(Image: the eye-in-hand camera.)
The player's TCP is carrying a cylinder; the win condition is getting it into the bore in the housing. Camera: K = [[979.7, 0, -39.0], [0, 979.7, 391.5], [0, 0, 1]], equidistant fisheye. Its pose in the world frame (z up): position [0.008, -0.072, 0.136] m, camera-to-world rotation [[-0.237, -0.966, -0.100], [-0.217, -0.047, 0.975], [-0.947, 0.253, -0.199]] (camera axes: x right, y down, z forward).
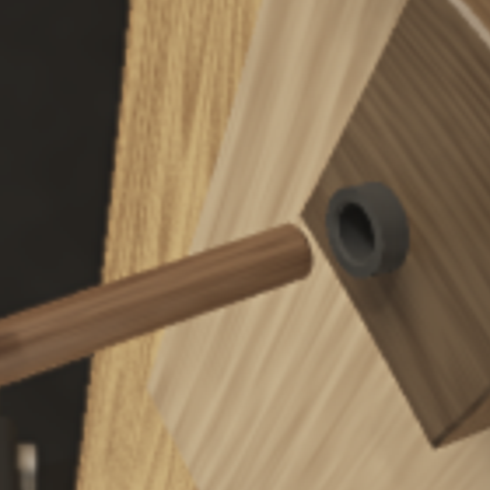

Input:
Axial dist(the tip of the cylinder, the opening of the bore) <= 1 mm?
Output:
No
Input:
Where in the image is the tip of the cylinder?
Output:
[301, 249]
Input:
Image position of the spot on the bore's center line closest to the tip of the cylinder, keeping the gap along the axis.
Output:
[295, 246]
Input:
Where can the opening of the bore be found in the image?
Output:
[353, 233]
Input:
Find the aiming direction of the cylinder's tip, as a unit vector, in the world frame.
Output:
[0.09, -0.14, -0.99]
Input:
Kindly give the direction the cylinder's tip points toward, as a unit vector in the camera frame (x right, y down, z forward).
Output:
[0.94, -0.33, 0.05]
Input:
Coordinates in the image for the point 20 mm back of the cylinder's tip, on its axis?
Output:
[171, 293]
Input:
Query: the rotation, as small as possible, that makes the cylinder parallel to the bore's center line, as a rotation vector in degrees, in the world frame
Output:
[8, 5, 0]
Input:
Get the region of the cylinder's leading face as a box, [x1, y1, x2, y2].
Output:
[289, 226, 313, 271]
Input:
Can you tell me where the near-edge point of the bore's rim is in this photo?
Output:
[370, 229]
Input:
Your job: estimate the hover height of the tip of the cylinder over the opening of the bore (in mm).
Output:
10.3
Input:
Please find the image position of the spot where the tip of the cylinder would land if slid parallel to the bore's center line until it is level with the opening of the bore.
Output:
[358, 235]
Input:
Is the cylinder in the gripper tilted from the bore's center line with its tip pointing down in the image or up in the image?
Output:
Up
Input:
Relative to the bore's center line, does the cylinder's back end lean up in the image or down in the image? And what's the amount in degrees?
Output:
5° down
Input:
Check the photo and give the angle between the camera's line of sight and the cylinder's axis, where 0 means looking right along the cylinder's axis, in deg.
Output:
65
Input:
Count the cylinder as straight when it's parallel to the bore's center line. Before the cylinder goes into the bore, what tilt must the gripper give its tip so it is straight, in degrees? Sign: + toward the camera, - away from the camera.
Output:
-8°
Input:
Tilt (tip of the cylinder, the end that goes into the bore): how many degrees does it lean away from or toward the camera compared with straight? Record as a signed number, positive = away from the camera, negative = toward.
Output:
-8°
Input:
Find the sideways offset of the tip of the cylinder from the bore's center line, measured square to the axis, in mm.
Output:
1.3
